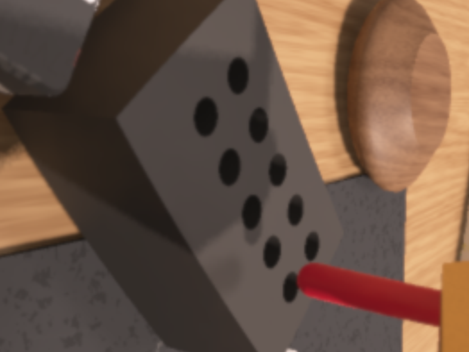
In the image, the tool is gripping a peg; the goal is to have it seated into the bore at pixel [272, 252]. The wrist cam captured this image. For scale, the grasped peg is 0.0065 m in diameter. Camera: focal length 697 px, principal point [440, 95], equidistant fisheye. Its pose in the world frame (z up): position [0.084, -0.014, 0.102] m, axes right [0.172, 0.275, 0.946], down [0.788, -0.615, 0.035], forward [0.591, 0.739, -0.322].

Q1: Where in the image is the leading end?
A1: [299, 276]
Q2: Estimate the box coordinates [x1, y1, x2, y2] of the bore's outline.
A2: [263, 235, 281, 268]
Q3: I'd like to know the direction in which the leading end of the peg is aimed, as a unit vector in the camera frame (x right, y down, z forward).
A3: [-0.95, -0.12, 0.29]
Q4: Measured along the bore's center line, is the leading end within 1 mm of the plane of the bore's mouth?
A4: No
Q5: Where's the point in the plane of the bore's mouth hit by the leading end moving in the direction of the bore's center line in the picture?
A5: [252, 267]
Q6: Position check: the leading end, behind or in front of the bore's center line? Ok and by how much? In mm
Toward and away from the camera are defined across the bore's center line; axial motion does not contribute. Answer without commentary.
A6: 6.2 mm in front
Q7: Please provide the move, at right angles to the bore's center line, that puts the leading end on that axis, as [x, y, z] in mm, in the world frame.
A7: [3.0, 6.6, 0.0]
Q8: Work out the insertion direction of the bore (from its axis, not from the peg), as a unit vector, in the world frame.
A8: [0.00, 0.00, -1.00]
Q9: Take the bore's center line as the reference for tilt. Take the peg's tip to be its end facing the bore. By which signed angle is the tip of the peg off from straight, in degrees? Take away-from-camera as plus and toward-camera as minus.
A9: -3°
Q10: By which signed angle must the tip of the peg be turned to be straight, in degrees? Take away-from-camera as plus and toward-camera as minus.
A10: +3°
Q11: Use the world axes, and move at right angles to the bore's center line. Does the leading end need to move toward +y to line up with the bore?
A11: Yes
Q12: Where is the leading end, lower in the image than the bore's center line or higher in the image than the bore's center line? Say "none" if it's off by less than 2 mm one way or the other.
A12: Lower
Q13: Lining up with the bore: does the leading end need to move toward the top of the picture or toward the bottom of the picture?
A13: Up
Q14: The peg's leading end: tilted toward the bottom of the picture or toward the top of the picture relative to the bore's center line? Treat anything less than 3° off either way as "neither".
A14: Up
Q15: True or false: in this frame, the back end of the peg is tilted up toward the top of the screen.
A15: False
